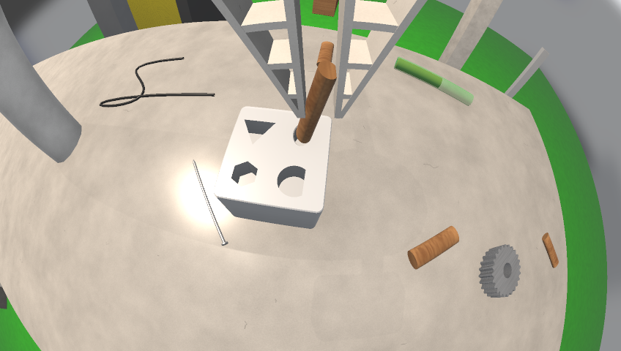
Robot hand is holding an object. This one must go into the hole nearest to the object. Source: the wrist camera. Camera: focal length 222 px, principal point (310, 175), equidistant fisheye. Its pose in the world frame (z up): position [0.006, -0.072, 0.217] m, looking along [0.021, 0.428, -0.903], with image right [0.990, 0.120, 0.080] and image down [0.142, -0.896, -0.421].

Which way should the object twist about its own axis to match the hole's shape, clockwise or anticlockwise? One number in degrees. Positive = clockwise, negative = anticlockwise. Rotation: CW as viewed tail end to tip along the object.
6
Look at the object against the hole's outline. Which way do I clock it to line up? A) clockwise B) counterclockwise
A
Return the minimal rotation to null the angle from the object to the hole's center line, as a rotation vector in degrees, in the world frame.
[6, -10, 0]
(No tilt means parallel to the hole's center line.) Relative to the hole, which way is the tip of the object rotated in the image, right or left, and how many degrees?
Left, 10 degrees
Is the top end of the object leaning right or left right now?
Right
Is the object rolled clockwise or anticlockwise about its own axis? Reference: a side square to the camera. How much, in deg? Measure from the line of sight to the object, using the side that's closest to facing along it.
anticlockwise, 14 degrees
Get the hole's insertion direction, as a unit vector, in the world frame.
[0.00, 0.00, -1.00]
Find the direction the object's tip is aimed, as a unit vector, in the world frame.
[-0.17, -0.10, -0.98]
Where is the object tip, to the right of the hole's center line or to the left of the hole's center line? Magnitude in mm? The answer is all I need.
right, 1.1 mm
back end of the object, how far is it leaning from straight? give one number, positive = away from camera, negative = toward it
+5°
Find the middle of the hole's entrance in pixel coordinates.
(302, 134)
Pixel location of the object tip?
(303, 133)
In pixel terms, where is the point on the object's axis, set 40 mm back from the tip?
(322, 83)
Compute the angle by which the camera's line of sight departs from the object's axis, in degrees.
42 degrees
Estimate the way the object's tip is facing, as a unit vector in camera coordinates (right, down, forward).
[-0.26, 0.48, 0.84]
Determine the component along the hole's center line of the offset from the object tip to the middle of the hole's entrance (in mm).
1.3 mm
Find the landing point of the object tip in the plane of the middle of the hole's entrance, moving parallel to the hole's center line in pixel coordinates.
(303, 134)
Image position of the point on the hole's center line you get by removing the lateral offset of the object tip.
(302, 133)
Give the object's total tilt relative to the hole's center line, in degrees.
11 degrees
